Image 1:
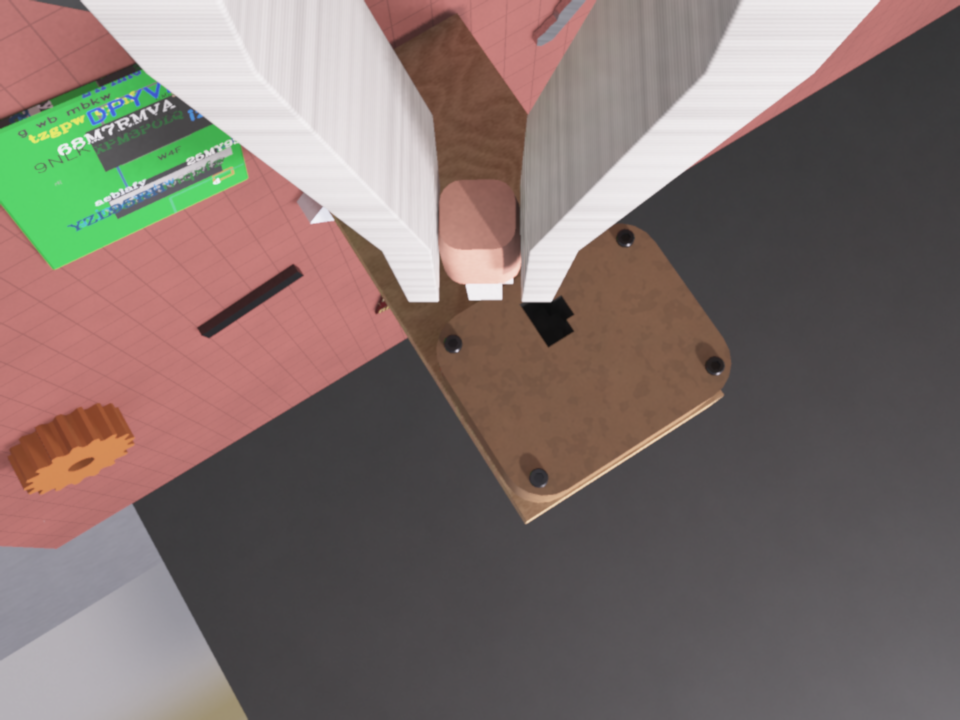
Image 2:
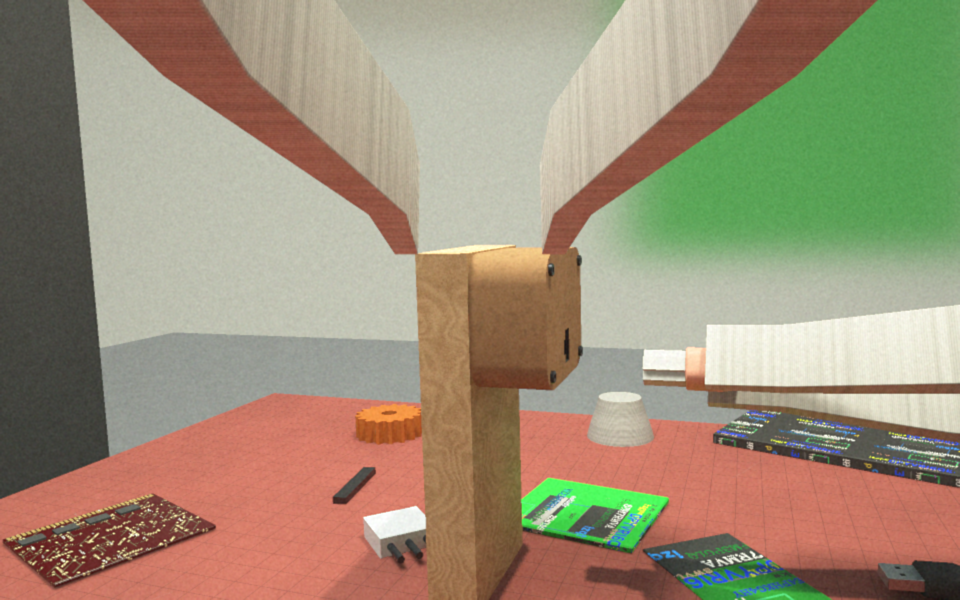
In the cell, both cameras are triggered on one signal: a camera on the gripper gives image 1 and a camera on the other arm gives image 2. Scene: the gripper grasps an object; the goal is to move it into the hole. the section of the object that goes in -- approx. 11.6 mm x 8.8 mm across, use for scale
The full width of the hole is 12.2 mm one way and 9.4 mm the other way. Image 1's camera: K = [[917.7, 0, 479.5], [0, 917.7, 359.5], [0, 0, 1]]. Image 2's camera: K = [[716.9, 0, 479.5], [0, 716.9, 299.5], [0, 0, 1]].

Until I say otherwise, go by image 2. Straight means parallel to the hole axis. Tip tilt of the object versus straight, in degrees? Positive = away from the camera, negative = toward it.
-2°

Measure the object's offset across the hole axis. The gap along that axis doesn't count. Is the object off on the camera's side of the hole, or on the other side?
the other side

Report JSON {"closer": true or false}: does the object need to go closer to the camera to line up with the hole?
{"closer": true}

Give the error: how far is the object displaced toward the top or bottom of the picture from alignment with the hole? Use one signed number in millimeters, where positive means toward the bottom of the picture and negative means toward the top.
+7.3 mm

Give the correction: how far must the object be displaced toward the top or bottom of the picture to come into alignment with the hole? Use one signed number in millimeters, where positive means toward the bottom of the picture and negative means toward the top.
-7.3 mm
